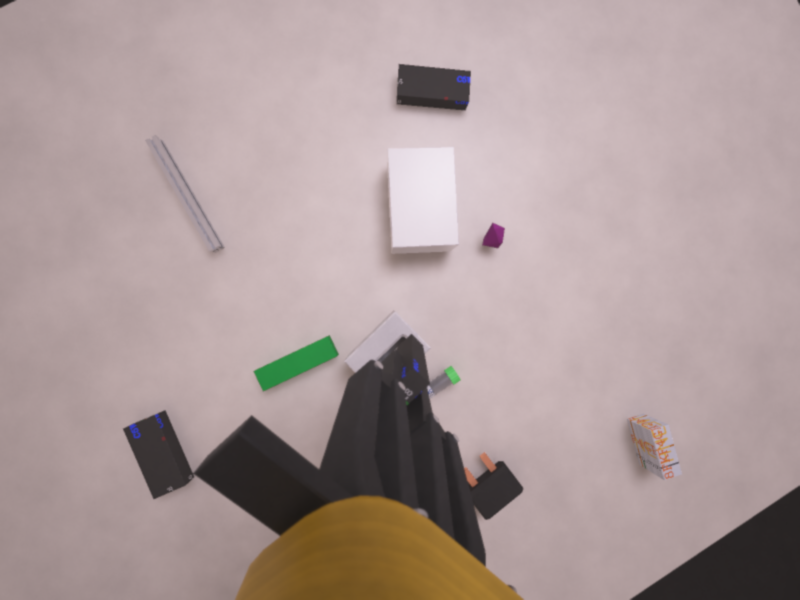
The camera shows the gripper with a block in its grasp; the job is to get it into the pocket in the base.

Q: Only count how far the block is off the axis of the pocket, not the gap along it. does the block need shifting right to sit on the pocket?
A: no
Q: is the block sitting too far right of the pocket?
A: yes
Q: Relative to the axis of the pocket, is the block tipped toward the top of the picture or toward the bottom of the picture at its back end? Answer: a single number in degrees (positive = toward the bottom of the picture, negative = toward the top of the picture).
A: +9
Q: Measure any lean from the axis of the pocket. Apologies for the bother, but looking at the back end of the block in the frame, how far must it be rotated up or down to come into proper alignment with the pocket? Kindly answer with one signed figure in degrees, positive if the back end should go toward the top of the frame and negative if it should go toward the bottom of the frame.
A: +9°
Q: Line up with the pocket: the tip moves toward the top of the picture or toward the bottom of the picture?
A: down
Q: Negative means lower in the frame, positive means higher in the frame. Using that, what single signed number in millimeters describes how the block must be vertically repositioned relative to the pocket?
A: -6.0 mm
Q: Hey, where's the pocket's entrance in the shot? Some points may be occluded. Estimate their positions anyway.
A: [395, 356]
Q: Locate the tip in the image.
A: [403, 352]
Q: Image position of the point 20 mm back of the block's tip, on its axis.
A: [403, 361]
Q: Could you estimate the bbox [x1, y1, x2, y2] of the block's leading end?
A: [383, 333, 423, 371]
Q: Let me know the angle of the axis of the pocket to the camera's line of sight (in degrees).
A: 11°
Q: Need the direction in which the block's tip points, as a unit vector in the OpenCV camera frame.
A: [0.02, -0.15, 0.99]
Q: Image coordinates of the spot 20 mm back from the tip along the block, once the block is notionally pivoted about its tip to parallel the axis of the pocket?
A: [405, 357]
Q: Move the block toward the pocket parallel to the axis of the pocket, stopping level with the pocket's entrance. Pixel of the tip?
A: [402, 349]
